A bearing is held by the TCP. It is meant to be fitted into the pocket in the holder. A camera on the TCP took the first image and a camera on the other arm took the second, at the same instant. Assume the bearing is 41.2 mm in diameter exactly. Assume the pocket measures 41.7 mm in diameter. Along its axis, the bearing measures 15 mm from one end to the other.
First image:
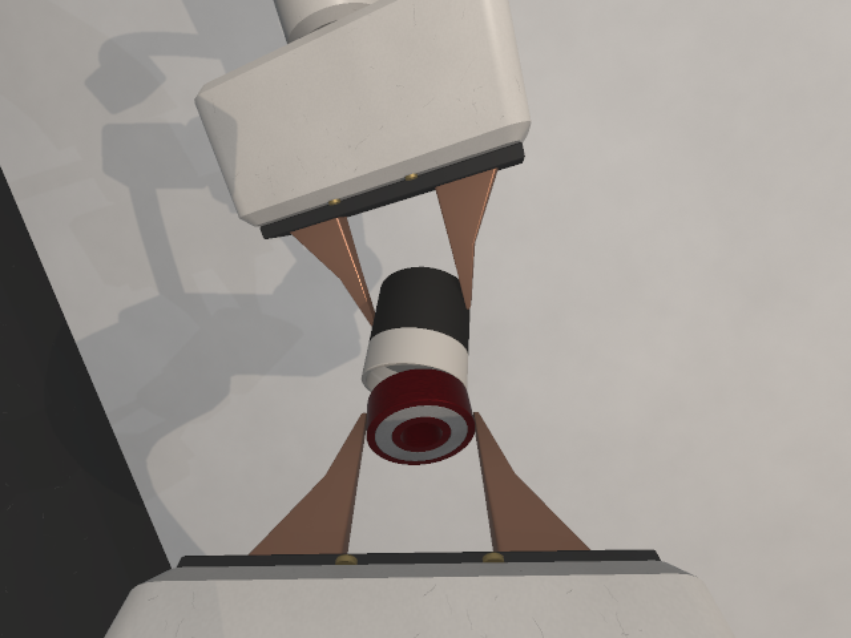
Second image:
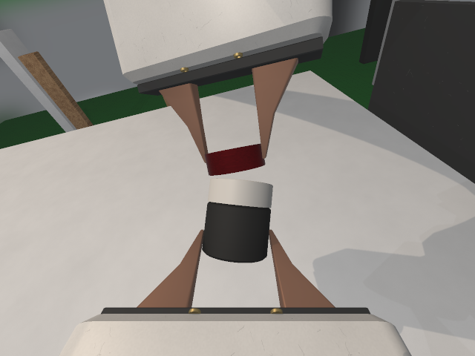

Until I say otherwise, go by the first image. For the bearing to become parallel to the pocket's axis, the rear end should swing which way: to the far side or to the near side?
far side
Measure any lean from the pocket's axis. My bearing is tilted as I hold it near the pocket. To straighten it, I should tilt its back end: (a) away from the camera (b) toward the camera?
a
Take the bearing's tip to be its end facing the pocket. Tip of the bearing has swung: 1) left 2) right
1
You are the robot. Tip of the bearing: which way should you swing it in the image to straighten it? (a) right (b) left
a
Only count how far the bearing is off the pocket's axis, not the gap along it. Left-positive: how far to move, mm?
2.7 mm
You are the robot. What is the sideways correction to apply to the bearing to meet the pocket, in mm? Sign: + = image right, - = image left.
-2.7 mm
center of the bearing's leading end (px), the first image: [418, 404]
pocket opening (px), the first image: [413, 387]
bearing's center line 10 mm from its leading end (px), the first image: [420, 424]
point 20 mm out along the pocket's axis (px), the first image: [408, 433]
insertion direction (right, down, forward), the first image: [0.10, -0.83, 0.56]
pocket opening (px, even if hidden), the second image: [241, 182]
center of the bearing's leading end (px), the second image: [236, 169]
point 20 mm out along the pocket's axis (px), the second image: [244, 155]
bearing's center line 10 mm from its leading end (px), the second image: [234, 155]
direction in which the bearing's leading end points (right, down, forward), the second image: [0.19, 0.97, 0.13]
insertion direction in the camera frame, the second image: [-0.10, 0.99, -0.10]
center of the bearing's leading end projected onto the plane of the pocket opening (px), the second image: [235, 181]
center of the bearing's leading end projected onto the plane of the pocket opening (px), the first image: [420, 384]
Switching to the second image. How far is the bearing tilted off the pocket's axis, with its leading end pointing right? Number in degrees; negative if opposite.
16.5
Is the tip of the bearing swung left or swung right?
It's swung right.
